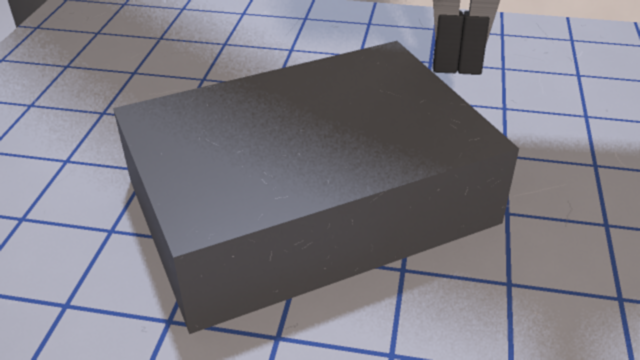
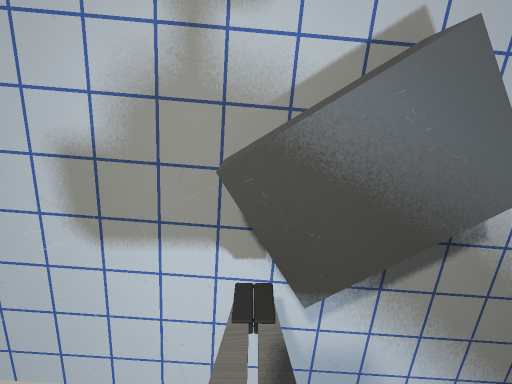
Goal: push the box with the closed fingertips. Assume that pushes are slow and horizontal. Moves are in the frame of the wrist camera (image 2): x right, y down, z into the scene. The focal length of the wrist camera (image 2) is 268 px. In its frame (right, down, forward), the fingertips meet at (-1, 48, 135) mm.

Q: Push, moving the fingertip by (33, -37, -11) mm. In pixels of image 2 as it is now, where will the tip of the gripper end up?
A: (324, 217)

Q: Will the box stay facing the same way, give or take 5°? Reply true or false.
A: true
